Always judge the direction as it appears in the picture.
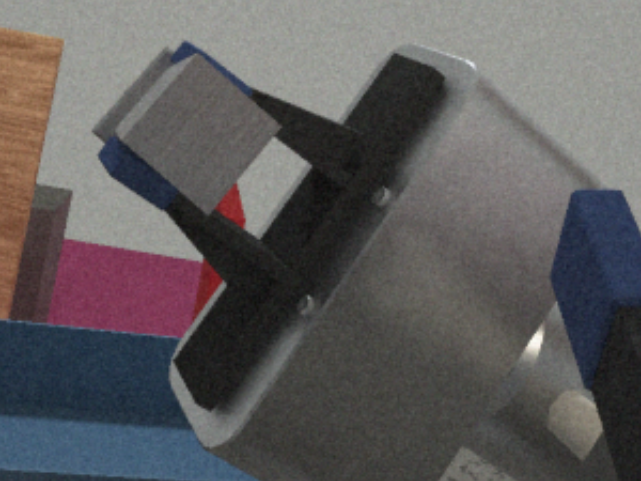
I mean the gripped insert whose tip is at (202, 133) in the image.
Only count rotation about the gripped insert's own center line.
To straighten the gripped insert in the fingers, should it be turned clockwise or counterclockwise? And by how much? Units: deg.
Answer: 4 degrees counterclockwise

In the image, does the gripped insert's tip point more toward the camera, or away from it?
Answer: Toward
